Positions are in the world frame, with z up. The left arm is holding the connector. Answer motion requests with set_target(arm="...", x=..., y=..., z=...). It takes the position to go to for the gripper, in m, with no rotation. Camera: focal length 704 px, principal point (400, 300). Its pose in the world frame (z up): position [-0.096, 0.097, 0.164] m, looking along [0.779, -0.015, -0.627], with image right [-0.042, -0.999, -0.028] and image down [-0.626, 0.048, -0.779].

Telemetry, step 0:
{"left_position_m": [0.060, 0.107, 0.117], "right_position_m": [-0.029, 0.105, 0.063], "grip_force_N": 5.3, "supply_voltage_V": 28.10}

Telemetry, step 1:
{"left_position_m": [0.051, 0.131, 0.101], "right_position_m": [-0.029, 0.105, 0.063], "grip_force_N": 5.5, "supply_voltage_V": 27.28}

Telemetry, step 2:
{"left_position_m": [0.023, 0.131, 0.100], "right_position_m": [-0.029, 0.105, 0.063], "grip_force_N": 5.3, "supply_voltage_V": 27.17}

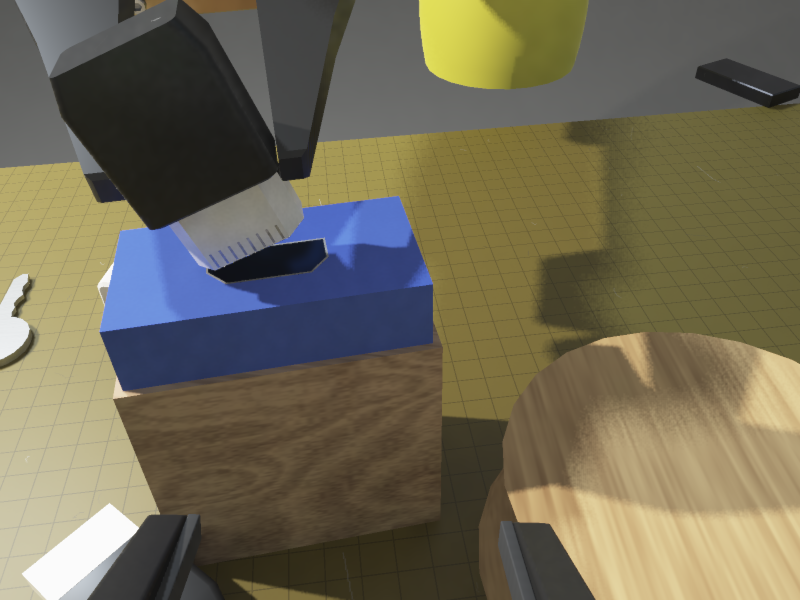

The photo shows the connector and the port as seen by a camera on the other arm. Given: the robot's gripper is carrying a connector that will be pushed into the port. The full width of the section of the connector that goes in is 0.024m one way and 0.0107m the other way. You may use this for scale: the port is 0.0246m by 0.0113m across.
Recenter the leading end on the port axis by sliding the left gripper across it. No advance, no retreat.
set_target(arm="left", x=0.022, y=0.128, z=0.100)
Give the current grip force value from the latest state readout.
5.3 N
